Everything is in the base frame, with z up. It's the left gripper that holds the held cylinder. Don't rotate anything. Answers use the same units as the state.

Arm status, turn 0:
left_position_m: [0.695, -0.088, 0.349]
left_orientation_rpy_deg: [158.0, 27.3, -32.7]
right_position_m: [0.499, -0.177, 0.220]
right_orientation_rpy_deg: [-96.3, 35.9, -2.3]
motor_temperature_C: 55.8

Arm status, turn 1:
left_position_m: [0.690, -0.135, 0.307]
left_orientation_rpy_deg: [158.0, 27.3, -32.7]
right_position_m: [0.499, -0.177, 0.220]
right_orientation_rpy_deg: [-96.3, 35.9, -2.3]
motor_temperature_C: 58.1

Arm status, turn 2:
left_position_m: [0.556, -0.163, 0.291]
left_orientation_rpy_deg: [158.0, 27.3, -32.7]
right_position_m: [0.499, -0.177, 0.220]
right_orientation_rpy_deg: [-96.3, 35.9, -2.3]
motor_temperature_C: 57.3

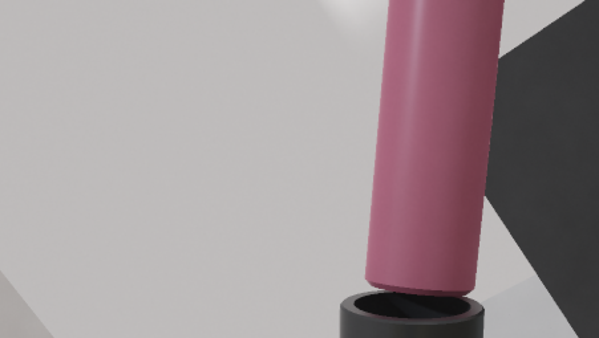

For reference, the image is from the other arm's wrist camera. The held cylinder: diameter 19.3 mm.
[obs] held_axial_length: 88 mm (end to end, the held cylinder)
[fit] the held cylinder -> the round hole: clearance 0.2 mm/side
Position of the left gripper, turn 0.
[0.695, -0.088, 0.349]
